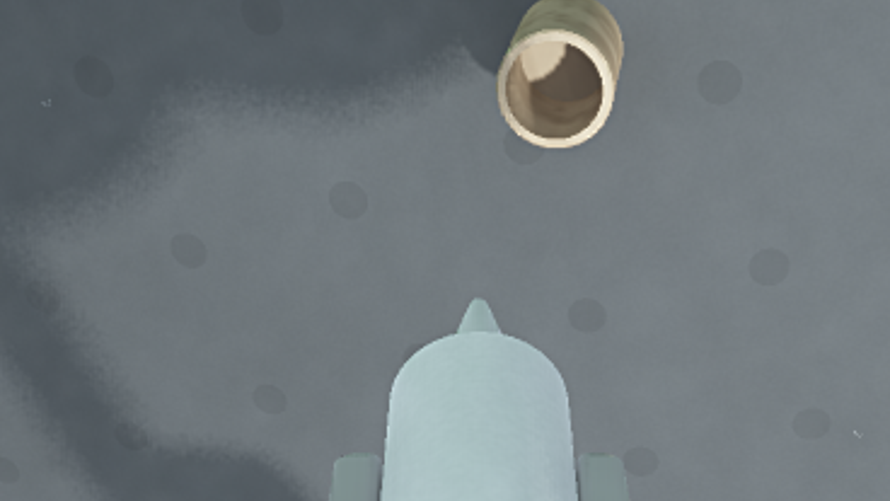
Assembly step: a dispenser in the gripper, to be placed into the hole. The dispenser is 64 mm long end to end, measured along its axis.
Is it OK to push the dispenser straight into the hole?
No. Swing the dispenser's tail end 10° left, pivoting on its leading end. Then slide it straight in.
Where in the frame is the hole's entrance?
[554, 91]
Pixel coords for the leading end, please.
[478, 306]
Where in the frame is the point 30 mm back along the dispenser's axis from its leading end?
[479, 477]
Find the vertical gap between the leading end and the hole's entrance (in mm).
70.8 mm
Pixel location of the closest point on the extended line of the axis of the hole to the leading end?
[481, 303]
